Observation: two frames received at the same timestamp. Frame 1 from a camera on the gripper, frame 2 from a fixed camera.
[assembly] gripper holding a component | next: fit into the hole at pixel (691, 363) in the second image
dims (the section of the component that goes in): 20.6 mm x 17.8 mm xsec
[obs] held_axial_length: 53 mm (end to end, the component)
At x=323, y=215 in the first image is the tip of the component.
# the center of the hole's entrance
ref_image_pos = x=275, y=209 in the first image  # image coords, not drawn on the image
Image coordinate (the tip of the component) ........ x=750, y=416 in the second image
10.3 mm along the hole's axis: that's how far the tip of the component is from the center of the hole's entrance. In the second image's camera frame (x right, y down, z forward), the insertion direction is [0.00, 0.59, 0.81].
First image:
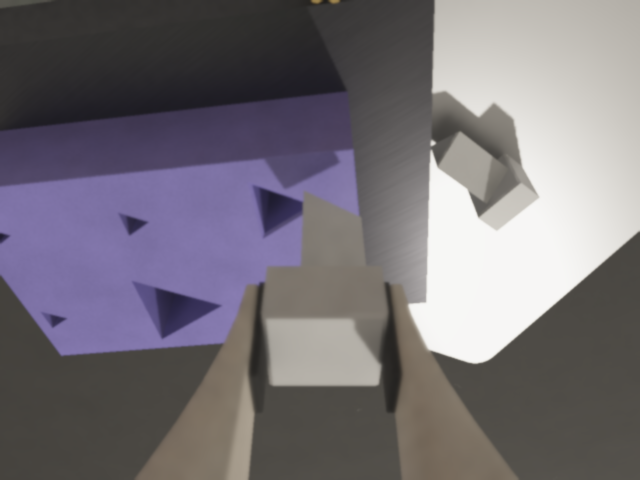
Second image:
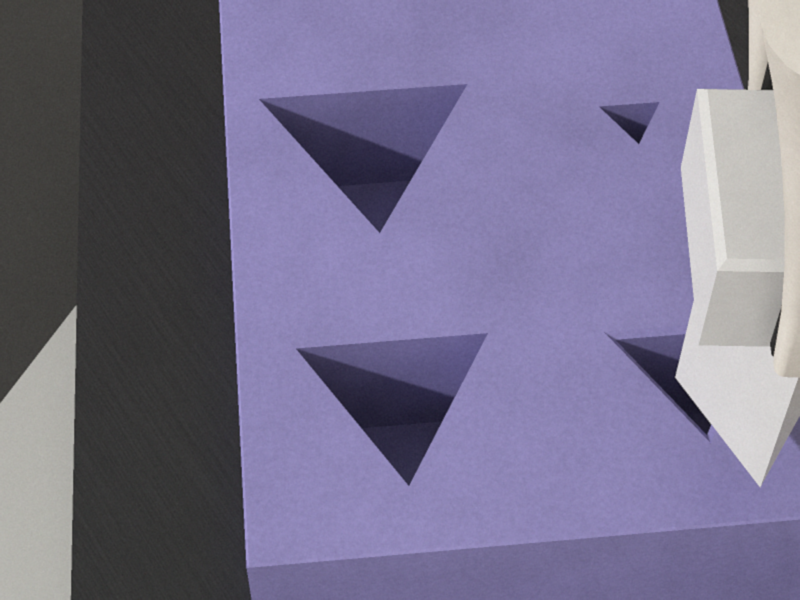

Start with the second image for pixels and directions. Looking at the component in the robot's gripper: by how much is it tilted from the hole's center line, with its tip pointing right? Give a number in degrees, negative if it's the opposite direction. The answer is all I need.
0
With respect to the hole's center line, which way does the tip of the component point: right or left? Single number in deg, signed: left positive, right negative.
0
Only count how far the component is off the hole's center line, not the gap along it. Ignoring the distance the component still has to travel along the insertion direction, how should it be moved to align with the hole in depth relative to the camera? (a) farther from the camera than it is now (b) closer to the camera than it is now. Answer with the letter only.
a
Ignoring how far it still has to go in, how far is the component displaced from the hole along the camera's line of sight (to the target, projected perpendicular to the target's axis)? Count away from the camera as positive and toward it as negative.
-13 mm
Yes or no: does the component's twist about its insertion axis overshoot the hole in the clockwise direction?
Yes
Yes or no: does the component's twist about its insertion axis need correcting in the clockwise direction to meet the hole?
No
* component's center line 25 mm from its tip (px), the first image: x=323, y=271
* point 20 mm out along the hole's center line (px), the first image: x=271, y=249
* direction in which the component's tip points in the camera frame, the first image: [0.00, -0.65, 0.76]
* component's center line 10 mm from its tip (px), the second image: x=762, y=377
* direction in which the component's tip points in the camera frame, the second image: [0.00, 0.59, 0.81]
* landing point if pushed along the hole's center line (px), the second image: x=738, y=454
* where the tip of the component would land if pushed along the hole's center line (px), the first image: x=323, y=196
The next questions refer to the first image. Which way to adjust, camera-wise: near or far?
Far.
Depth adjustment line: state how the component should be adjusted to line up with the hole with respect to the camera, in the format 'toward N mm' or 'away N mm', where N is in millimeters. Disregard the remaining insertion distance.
away 7 mm
